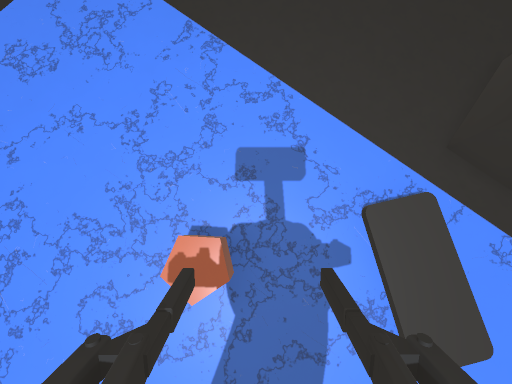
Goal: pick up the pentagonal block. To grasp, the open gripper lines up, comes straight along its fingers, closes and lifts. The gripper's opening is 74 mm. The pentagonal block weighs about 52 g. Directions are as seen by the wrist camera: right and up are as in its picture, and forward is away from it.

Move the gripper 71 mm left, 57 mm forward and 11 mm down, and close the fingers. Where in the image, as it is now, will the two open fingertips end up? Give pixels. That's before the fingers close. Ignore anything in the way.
[130, 263] and [217, 262]

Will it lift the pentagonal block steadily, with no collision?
No
